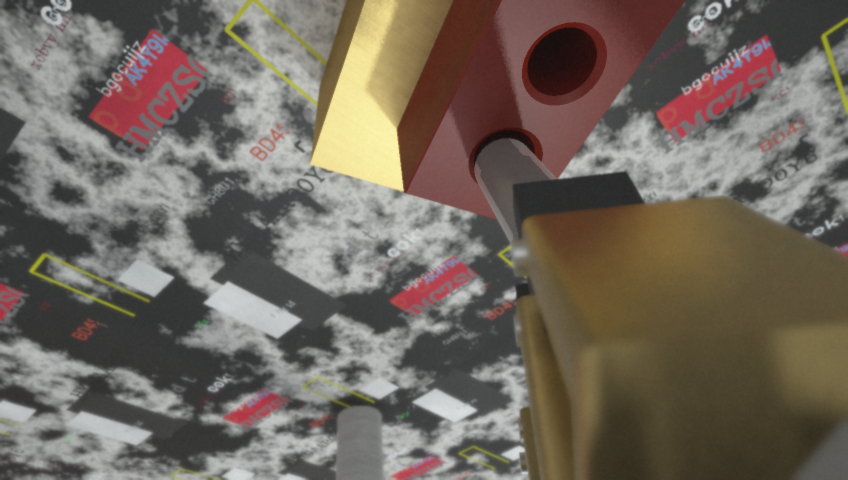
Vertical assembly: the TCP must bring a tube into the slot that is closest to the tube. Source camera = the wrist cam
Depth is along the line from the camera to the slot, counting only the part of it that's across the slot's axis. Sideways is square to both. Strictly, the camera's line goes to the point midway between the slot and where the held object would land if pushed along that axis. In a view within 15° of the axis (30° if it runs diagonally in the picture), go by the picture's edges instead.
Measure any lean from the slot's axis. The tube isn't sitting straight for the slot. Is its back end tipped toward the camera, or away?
Toward

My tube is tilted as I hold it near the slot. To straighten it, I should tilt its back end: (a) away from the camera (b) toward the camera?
a

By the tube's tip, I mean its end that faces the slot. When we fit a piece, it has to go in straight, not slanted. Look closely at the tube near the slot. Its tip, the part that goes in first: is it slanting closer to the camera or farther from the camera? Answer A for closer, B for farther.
B

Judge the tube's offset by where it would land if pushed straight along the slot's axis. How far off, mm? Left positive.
1 mm

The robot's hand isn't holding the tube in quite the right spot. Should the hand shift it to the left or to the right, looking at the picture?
It should shift it to the right.

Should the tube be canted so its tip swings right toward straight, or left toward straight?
Right

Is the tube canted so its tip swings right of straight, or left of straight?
Left
